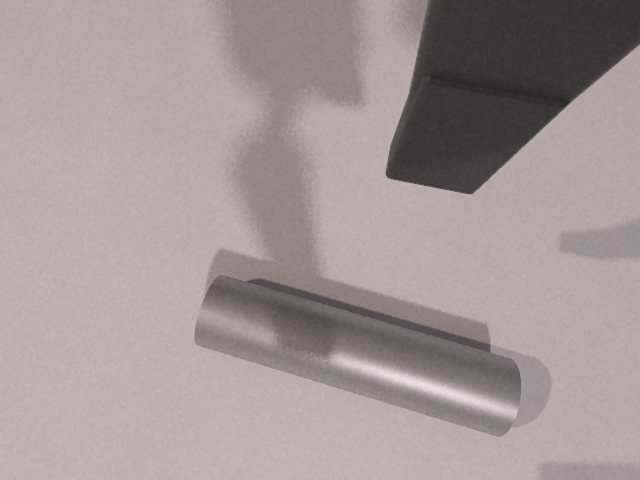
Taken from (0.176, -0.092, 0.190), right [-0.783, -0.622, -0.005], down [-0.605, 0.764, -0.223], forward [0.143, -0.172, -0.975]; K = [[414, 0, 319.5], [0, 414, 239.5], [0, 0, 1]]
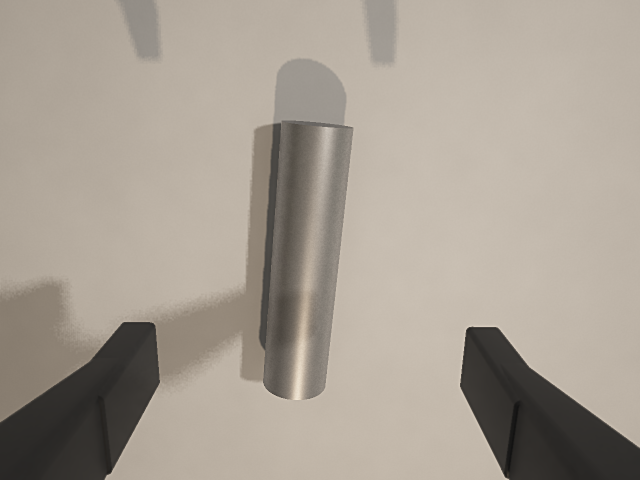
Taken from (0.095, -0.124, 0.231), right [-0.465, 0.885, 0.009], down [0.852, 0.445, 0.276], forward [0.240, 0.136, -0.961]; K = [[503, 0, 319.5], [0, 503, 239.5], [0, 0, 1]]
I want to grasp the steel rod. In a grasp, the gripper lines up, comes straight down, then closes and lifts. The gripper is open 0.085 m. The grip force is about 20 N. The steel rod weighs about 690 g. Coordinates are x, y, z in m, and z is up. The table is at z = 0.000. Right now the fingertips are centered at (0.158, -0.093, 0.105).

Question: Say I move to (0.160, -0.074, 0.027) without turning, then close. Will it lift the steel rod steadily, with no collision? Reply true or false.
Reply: false

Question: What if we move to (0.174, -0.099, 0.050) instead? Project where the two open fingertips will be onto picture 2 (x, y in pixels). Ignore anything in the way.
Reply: (170, 310) and (388, 313)

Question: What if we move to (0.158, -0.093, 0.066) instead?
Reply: (191, 299) and (431, 303)

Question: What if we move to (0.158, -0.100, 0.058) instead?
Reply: (178, 283) and (411, 287)

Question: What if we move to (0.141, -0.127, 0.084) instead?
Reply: (95, 226) and (378, 231)
